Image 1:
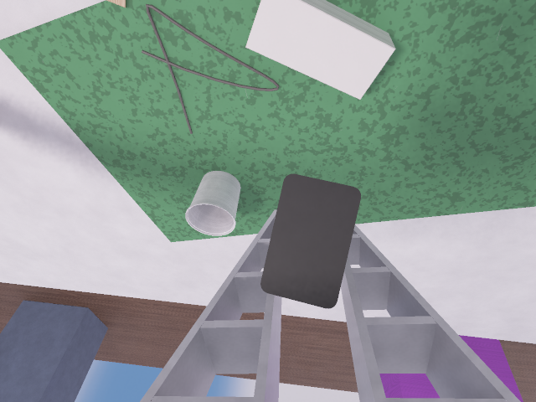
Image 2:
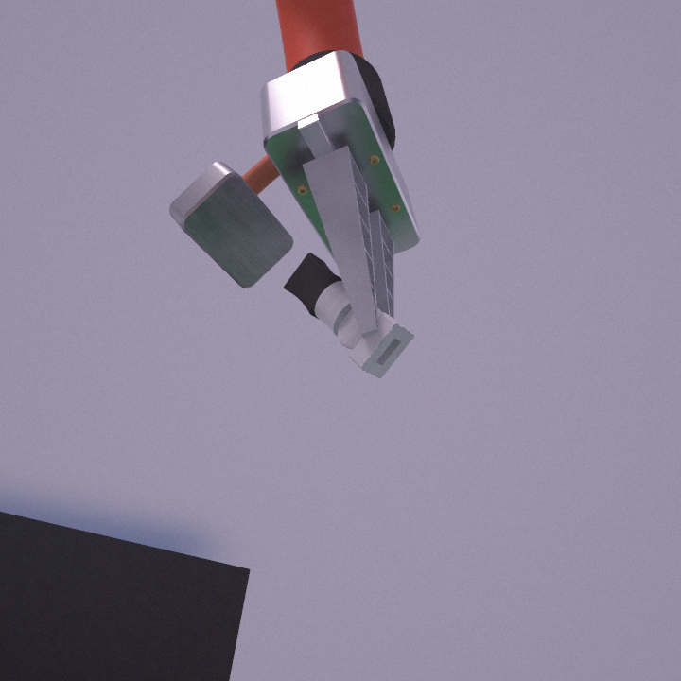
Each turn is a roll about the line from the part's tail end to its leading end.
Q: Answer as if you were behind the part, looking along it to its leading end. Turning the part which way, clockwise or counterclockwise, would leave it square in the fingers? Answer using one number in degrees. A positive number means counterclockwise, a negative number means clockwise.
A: 16

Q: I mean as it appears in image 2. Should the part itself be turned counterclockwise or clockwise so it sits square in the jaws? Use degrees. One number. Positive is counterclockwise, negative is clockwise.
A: -16
